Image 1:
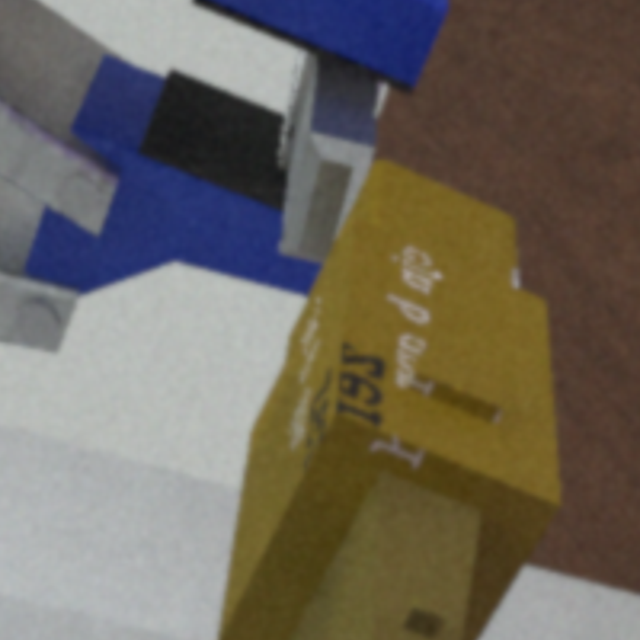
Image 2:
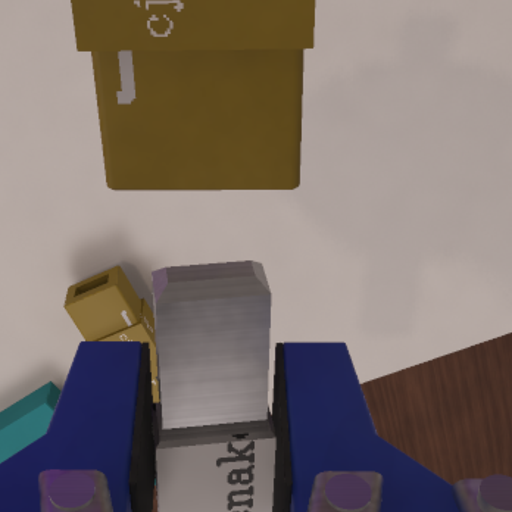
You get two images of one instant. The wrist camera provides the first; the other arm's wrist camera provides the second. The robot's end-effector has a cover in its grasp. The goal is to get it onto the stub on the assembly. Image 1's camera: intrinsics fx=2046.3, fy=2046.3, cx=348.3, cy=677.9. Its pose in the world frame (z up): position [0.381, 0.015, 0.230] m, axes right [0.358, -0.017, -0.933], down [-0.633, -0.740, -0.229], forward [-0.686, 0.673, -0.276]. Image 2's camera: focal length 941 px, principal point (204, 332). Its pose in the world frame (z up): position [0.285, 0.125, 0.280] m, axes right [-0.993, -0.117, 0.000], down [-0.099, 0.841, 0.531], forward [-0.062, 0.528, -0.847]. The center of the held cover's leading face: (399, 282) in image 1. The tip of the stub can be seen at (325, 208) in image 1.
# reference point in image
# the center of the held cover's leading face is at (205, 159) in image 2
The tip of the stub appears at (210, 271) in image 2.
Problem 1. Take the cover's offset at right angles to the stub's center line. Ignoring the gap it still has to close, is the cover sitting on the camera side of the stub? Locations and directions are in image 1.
No
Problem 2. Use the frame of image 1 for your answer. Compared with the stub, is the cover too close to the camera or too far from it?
Too far
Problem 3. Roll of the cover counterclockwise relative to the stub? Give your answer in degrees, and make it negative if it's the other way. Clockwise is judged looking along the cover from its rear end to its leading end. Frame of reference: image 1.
-10
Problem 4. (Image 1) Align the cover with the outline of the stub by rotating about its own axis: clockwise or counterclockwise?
Counterclockwise
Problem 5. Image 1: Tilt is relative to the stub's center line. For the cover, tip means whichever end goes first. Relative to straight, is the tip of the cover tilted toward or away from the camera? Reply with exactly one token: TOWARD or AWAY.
AWAY
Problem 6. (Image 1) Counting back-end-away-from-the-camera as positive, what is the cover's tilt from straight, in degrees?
-2 degrees
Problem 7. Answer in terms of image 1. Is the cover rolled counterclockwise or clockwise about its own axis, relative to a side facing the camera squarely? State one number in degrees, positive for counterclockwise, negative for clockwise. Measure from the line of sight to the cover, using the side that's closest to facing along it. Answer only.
-22
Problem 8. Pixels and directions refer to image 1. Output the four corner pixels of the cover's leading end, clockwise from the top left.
(376, 154), (518, 217), (419, 400), (284, 343)
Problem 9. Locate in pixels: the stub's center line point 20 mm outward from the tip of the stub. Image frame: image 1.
(316, 315)
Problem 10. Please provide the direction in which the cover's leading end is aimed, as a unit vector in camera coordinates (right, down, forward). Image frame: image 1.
[0.04, -0.60, 0.80]
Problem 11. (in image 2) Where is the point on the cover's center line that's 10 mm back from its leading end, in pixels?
(202, 70)
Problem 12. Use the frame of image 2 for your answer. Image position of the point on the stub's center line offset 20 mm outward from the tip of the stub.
(207, 96)
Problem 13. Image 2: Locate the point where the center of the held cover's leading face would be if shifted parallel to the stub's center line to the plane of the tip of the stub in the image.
(207, 235)
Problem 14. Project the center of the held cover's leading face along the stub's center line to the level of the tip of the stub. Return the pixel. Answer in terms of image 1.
(400, 232)
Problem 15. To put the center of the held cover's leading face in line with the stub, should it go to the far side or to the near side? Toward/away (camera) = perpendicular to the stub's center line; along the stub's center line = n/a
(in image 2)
Near side
